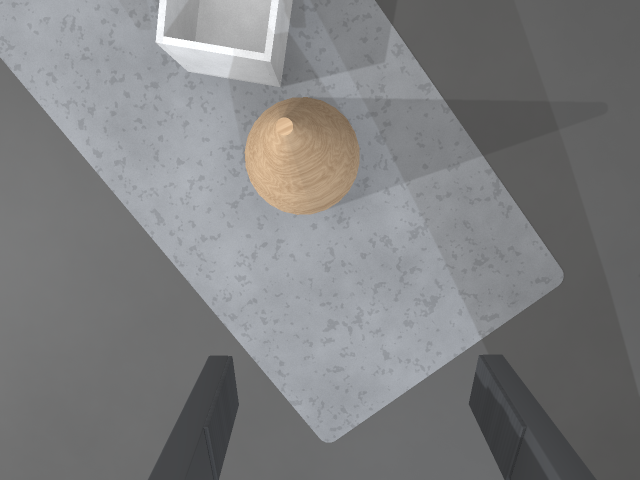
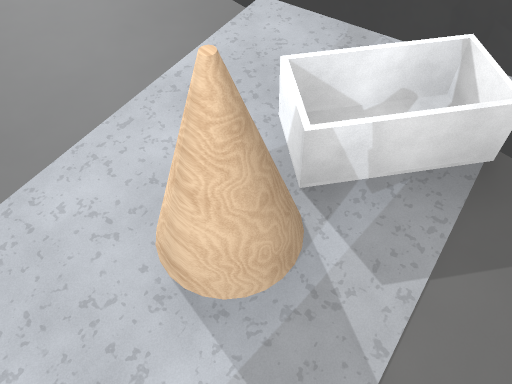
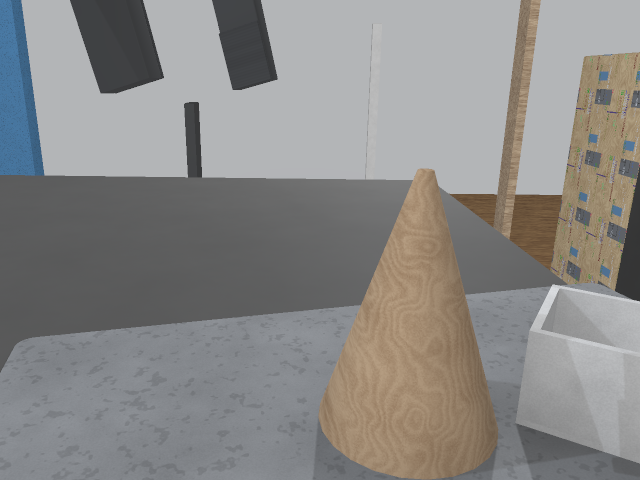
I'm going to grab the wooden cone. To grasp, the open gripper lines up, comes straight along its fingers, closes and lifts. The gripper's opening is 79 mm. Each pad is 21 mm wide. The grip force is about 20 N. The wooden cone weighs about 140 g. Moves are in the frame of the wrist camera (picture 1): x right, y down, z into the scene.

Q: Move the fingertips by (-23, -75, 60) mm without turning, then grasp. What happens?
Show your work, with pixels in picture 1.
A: Open fingertips: (219, 185) and (375, 184)
Their height above the table: 78 mm
Way in: clear.
The fingers overlap it by 7 mm from their tips.
They meet a corner or a slope.
That's too steep for friction to hold.
Answer: It slips out as the fingers close.
